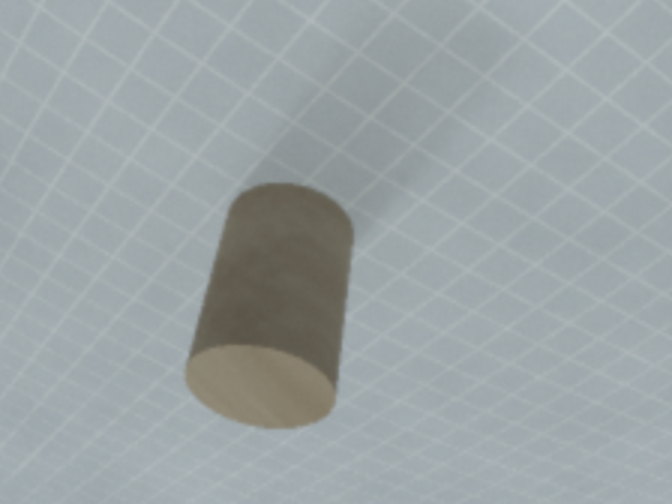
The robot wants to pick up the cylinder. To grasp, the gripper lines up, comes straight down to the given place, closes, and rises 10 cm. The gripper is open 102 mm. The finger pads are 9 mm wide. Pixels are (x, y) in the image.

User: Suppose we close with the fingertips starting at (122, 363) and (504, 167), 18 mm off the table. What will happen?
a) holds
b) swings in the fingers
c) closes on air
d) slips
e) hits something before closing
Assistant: a
